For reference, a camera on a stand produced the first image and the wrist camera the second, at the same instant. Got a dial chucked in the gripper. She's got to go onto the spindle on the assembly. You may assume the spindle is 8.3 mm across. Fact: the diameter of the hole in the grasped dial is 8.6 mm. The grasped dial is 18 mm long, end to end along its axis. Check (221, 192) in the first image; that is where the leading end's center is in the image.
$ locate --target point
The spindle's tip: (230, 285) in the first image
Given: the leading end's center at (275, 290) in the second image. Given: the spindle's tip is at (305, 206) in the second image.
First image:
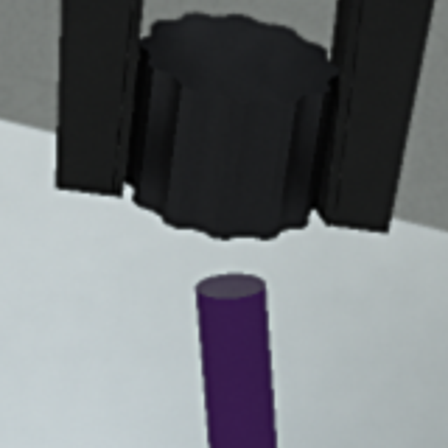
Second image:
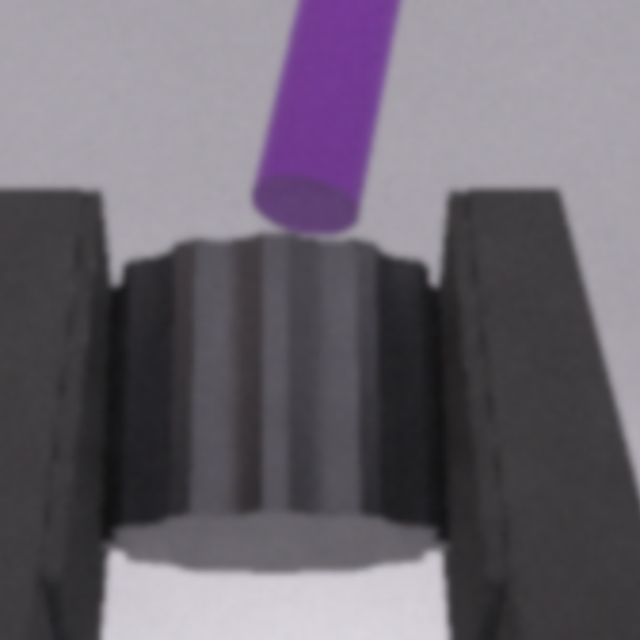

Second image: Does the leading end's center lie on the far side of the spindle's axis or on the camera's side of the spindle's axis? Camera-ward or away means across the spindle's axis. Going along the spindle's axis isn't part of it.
Camera's side
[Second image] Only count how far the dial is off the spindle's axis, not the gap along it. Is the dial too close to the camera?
Yes.
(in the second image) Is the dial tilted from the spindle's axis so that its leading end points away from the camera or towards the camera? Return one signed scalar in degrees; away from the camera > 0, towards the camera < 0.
-8.7
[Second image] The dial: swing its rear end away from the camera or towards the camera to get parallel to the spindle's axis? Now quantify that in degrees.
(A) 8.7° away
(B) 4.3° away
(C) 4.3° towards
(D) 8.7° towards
D
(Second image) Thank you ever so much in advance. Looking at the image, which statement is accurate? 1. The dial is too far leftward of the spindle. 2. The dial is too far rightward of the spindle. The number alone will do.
1
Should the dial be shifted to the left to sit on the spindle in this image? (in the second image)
No
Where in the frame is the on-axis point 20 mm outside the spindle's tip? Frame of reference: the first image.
(217, 121)
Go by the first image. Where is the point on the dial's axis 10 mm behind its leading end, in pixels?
(231, 116)
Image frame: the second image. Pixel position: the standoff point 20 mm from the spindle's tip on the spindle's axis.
(251, 451)
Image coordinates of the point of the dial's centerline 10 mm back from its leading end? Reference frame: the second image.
(275, 432)
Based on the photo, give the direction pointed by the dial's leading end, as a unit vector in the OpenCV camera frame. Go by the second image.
[0.00, -0.93, 0.37]
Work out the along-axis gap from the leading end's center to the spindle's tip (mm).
9.9
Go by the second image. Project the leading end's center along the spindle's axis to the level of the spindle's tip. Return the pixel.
(301, 171)
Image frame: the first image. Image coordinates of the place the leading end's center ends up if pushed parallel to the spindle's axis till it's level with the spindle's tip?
(227, 272)
